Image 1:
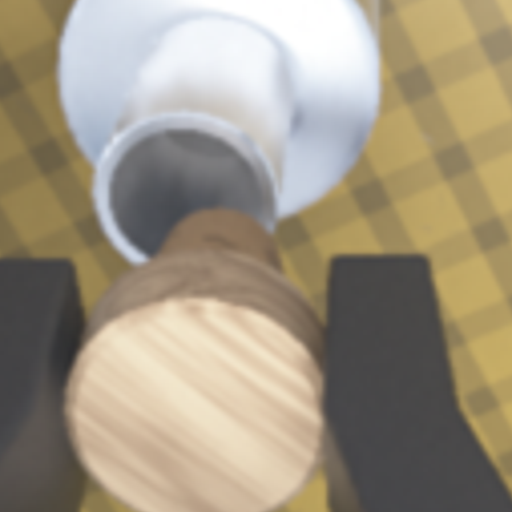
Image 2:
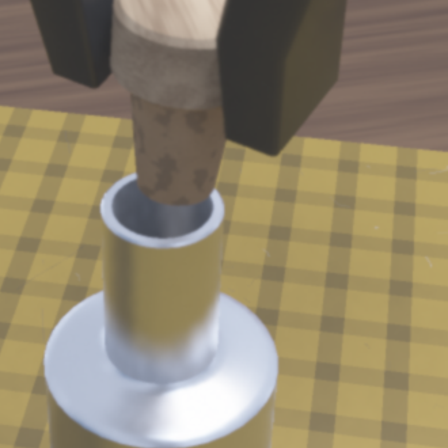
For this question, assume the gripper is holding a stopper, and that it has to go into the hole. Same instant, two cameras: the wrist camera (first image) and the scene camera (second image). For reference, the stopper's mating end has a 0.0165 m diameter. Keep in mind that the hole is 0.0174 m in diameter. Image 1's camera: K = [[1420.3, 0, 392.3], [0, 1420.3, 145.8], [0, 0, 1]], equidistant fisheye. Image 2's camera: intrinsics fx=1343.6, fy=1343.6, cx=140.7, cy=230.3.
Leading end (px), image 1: [221, 264]
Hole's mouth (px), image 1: [185, 200]
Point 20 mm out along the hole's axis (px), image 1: [162, 287]
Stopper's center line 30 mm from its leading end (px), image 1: [199, 407]
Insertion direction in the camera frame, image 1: [-0.02, -0.39, 0.92]
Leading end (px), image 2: [175, 181]
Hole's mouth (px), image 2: [162, 205]
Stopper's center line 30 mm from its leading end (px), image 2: [190, 20]
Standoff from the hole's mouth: 9.2 mm
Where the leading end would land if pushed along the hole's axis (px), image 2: [175, 225]
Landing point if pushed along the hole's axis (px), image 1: [228, 225]
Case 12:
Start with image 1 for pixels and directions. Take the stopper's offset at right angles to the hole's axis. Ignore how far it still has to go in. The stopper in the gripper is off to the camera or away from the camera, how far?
Away from the camera, 1.8 mm.
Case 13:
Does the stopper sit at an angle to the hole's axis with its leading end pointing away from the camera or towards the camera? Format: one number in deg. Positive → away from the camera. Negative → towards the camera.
4
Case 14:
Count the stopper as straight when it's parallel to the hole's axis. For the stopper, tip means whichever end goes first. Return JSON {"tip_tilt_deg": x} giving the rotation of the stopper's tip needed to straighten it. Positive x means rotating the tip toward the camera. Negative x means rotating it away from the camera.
{"tip_tilt_deg": 4}
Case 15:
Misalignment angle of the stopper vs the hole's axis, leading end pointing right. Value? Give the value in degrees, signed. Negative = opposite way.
-1
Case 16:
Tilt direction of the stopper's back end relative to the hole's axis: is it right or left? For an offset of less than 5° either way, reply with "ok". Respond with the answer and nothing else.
ok
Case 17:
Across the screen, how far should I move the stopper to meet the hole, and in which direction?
5.3 mm to the left
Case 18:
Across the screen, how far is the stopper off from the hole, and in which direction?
5.3 mm to the right
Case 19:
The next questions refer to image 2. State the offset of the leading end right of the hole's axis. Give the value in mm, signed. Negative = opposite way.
2.2
